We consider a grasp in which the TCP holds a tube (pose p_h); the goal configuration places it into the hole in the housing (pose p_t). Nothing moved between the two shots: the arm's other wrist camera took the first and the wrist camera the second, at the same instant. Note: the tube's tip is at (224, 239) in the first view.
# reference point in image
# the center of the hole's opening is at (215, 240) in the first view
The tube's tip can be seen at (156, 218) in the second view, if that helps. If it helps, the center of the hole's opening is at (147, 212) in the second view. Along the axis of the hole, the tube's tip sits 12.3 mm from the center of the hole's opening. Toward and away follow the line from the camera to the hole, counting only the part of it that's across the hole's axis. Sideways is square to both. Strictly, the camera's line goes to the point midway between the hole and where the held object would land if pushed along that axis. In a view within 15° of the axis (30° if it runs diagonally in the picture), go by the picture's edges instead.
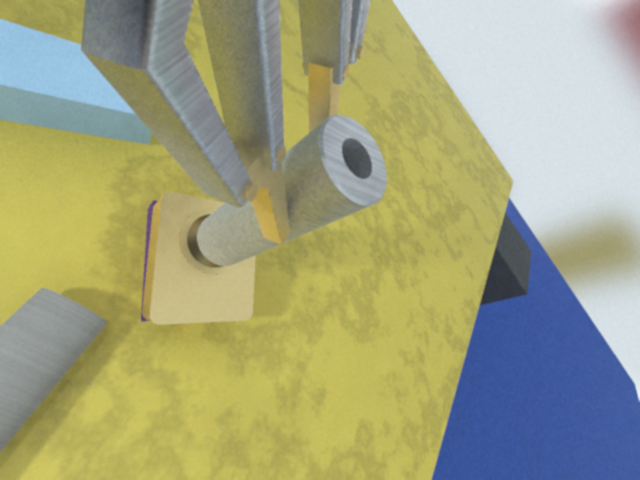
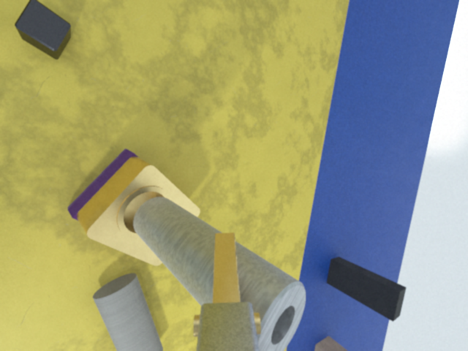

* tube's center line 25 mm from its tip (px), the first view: (241, 228)
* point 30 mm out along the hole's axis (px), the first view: (233, 234)
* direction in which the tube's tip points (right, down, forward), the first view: [-0.62, 0.24, 0.74]
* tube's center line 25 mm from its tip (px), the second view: (171, 231)
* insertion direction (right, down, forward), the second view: [-0.70, -0.31, 0.64]
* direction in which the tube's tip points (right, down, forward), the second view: [-0.66, -0.22, 0.72]
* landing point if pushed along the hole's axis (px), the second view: (148, 211)
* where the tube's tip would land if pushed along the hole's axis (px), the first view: (217, 241)
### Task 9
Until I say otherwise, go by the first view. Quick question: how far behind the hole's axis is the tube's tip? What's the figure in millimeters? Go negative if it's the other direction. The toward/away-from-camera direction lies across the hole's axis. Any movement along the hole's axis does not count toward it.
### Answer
1.0
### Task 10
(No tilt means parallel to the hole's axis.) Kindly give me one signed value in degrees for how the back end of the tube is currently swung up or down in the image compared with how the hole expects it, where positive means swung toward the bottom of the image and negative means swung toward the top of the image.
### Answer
-6°
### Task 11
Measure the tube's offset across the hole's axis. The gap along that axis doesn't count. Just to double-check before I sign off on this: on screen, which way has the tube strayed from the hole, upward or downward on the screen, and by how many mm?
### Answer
Downward, 1.3 mm
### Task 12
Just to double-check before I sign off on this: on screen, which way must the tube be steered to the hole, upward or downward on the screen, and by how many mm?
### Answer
Upward, 1.3 mm
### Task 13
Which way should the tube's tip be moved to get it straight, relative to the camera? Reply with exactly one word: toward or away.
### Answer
away
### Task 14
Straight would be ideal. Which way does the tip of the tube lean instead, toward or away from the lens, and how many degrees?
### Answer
Toward the lens, 4°
